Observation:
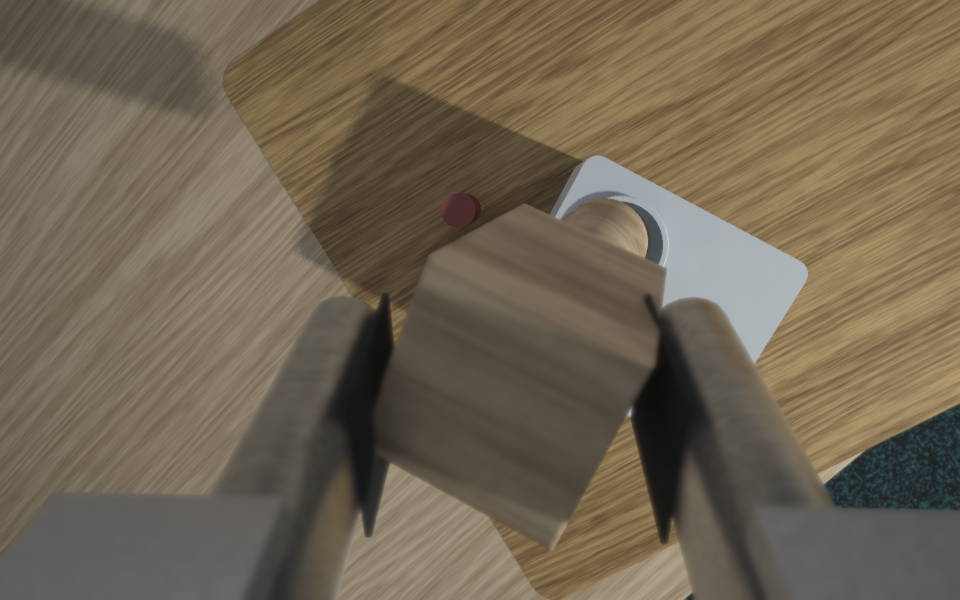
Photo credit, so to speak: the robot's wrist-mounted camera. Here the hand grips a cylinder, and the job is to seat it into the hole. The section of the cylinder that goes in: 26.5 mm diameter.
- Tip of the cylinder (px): [602, 242]
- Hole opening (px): [617, 246]
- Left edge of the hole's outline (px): [572, 246]
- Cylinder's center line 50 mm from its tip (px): [576, 281]
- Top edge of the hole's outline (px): [619, 201]
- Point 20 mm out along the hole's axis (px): [626, 250]
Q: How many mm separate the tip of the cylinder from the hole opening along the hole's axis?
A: Unclear from nearly end-on: probably 29 to 54 mm. A side view would help.
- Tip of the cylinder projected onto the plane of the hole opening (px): [590, 235]
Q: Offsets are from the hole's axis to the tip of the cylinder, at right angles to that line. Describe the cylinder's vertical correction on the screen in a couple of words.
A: Move it down
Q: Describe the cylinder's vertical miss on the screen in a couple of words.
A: Too far up
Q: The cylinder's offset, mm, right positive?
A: -9.6 mm
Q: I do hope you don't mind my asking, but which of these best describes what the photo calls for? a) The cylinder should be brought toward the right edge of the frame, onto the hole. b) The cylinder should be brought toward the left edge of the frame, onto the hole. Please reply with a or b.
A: a
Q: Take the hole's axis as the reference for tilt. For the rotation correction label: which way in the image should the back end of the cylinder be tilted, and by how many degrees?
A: Right, 13°
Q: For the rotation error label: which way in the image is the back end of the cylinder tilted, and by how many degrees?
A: Left, 13°
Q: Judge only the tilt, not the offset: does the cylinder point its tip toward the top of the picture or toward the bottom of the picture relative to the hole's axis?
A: Up
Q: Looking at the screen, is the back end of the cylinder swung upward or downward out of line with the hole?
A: downward
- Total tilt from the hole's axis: 15°
